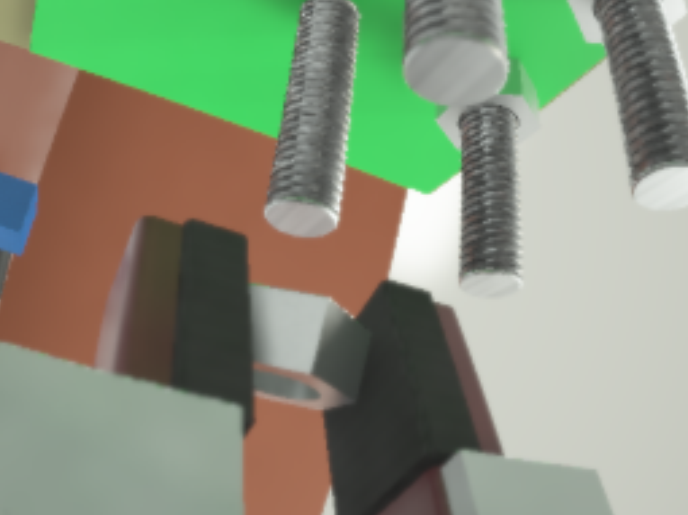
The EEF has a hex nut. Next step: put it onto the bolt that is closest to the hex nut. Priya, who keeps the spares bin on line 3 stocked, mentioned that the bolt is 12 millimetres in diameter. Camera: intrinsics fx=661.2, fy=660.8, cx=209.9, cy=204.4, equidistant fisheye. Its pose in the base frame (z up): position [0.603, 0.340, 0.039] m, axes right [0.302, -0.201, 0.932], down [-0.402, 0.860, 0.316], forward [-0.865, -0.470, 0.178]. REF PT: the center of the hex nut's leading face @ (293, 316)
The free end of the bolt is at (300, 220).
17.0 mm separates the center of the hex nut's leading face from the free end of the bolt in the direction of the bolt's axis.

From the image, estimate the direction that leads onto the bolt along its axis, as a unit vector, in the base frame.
[0.00, -1.00, 0.00]

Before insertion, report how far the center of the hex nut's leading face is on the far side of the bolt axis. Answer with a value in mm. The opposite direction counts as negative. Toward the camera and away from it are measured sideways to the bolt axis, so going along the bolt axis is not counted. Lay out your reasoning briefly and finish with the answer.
Leading end at (293, 316), bolt at (300, 220)
Gap along the axis ≈ 17.0 mm
Pushed straight on, it lands at (309, 210)
Its miss has a component of 11.6 px closer to the camera
Scale that way ≈ 3.16 px/mm
Offset = 11.6 / 3.16 = 3.7 mm
=> -3.7

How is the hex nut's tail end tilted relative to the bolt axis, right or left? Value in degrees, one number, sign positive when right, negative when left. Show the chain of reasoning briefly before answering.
Leading end at (293, 316)
10 mm back along its center line: (275, 383)
If it were straight, that would be at (281, 385)
The difference has a component of 6.6 px left
At about 7.49 px/mm, that's 6.6 / 7.49 = 0.9 mm
Its tail end leans asin(0.9 / 10) = 5° that way, so its leading end points right
=> -5

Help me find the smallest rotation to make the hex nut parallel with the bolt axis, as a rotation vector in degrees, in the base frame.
[5, 0, -2]

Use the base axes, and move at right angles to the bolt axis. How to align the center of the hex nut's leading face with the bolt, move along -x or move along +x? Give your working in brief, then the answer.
Move right ≈ -1.2 mm, along [0.36, 0.00, 0.93]
Move farther from the camera ≈ 3.7 mm, along [-0.93, 0.00, 0.36]
x: -1.2 × 0.36 + 3.7 × -0.93 = -3.9 mm
=> -x

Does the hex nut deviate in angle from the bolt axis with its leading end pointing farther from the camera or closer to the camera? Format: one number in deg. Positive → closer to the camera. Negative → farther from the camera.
1
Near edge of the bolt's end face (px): (303, 202)
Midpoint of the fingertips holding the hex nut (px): (285, 310)
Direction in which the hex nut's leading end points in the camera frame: [0.29, -0.85, 0.45]
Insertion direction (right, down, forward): [0.20, -0.86, 0.47]
